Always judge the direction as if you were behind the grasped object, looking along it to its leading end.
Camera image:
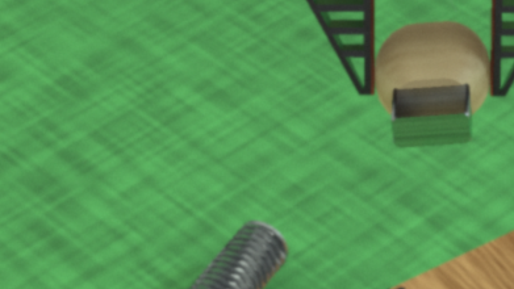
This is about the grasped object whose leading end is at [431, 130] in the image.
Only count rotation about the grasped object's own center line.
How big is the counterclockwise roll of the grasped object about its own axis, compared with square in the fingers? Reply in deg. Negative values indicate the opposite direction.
-5

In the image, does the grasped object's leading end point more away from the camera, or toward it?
Toward
